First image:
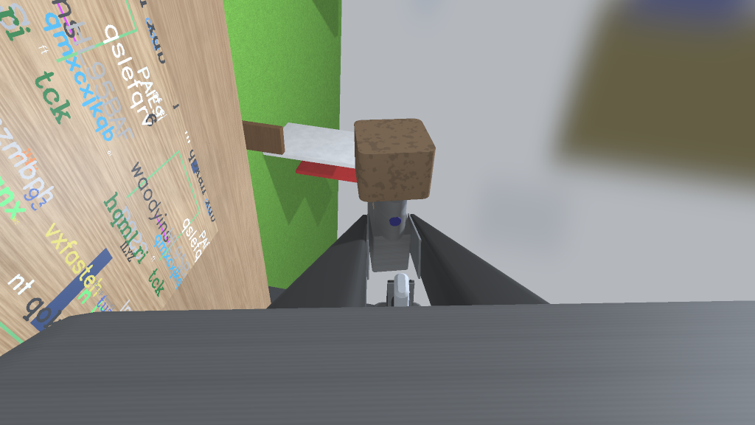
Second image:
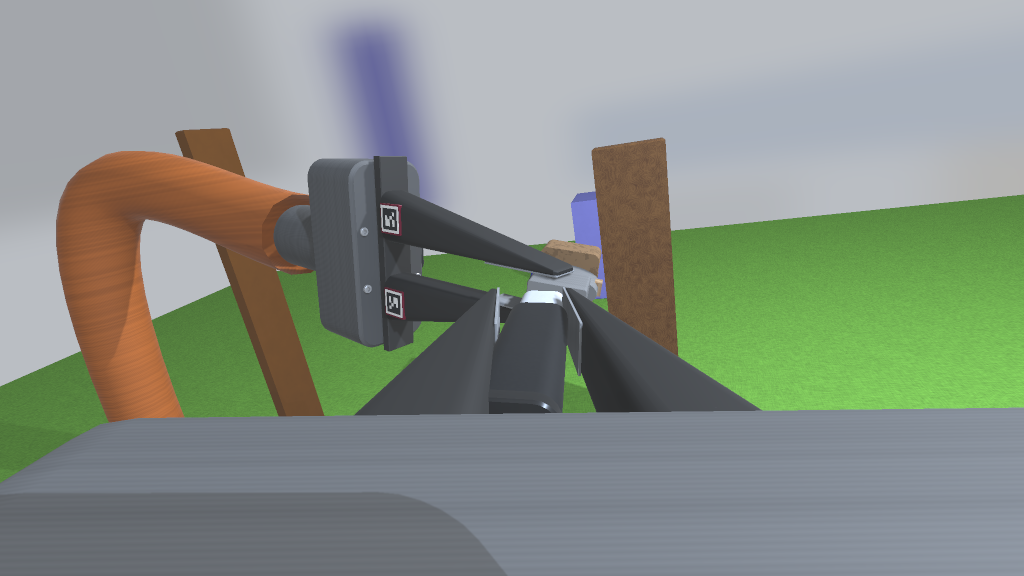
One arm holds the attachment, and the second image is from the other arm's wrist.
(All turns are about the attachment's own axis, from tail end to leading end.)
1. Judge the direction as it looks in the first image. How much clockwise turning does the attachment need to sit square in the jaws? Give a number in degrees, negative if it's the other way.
5.5
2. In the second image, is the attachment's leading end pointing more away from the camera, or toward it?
Toward
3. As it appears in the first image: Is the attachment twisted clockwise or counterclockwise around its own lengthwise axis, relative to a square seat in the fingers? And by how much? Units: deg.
5.5 degrees counterclockwise
